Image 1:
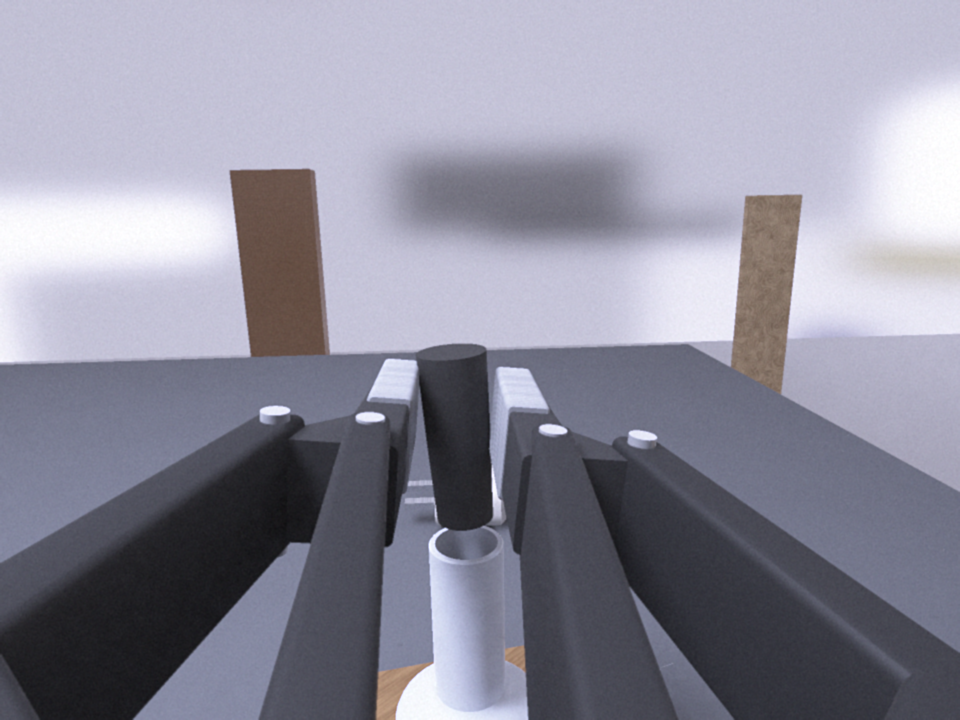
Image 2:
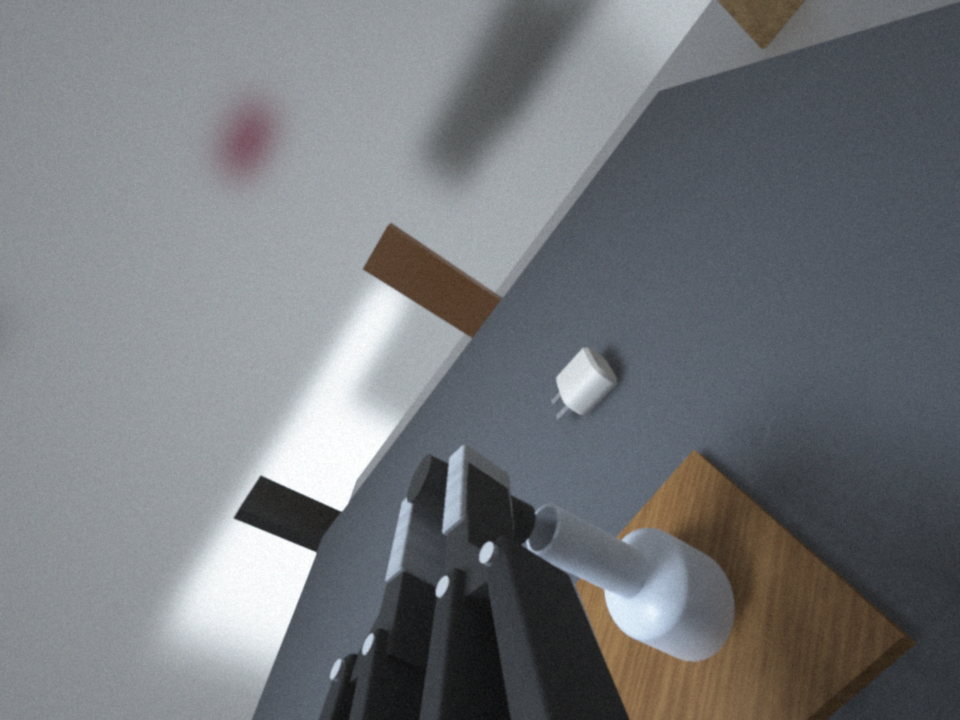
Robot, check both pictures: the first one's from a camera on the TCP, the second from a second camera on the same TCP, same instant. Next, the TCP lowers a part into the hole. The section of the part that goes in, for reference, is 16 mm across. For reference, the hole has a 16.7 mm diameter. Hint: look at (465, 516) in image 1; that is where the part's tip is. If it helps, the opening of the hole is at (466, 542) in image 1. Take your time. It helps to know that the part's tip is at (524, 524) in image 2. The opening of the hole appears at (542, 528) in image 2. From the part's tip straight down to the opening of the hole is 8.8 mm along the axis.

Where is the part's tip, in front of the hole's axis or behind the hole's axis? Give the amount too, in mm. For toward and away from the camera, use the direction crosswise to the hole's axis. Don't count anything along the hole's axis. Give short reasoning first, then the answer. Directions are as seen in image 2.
Image 2: tip at (524, 524), hole at (542, 528)
Image 1: tip at (465, 516), hole at (466, 542)
Let g be the gap along the axis, d the offset away from image 2's camera, and s the offset downward in image 2
s ≈ 1.6 mm
In image 2 it looks 6.4 mm out along the axis: 0.83 g + 0.55 d = 6.4
In image 1 it looks -0.1 mm across the axis (right is positive): -0.65 d - 0.76 s = -0.1
Solving: g = 8.8 mm, d = -1.7 mm
Answer: 1.7 mm in front

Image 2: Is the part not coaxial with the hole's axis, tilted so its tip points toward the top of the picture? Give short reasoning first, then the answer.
Tip at (524, 524)
30 mm back along its center line: (453, 492)
If it were straight, that would be at (455, 489)
The difference has a component of 3.8 px toward the bottom of the picture
At about 3.03 px/mm, that's 3.8 / 3.03 = 1.3 mm
Its rear end leans asin(1.3 / 30) = 2° that way, so its tip points toward the top of the picture
Answer: Yes

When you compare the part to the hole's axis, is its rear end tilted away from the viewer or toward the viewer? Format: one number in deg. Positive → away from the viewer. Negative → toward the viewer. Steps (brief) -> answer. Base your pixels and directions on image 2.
If it were straight, the part would be seen about 59° from end-on
It's seen about 61° from end-on
Its rear end leans 61 - 59 = 2° away from the viewer, so its tip points toward the viewer
Answer: 2
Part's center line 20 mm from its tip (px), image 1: (459, 443)
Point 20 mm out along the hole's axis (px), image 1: (464, 471)
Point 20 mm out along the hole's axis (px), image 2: (499, 506)
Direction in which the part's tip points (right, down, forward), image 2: [0.85, 0.47, 0.25]
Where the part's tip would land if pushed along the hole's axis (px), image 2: (542, 533)
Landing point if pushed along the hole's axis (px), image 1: (466, 546)
